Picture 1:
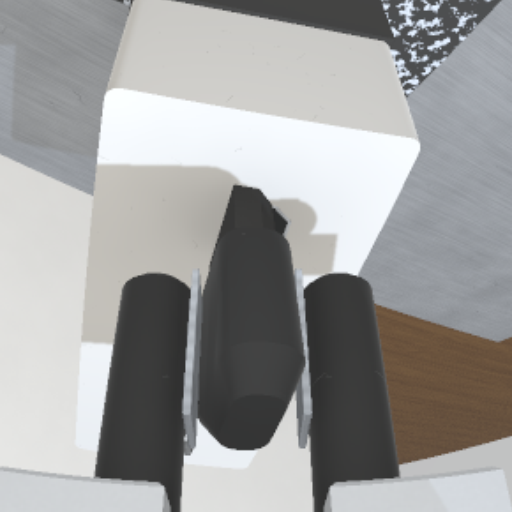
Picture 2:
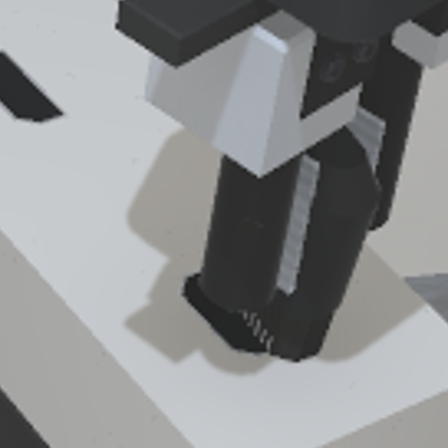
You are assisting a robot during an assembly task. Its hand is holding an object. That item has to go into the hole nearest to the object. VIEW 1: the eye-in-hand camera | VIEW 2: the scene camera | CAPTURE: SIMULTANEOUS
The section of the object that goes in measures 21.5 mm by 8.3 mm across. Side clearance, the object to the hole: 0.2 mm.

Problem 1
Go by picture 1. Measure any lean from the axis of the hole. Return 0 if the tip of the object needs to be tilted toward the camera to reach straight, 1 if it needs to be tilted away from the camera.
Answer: 0
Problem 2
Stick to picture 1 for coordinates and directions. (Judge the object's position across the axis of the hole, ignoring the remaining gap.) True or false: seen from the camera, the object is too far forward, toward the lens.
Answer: True
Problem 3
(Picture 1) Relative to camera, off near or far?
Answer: Near
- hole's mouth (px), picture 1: (257, 244)
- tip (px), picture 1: (241, 229)
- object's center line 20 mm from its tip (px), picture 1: (245, 302)
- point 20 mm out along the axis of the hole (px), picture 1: (258, 324)
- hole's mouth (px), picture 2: (226, 313)
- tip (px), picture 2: (265, 317)
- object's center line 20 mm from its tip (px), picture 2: (292, 240)
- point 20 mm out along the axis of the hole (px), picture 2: (243, 226)
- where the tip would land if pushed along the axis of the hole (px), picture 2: (264, 323)
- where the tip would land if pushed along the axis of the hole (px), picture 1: (241, 224)
